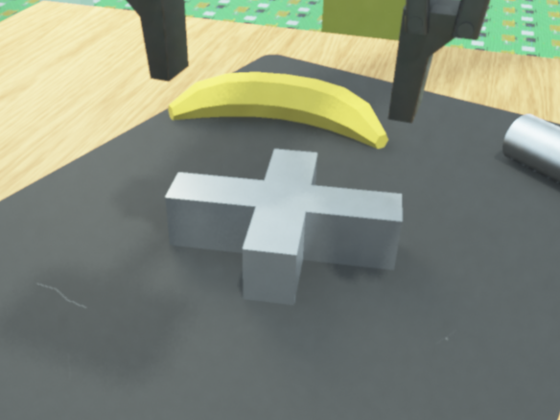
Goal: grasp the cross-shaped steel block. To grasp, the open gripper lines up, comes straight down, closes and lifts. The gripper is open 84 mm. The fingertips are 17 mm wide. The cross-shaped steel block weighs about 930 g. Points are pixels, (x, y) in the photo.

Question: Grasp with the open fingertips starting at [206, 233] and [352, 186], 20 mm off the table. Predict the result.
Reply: It's held firmly, and lifts cleanly.
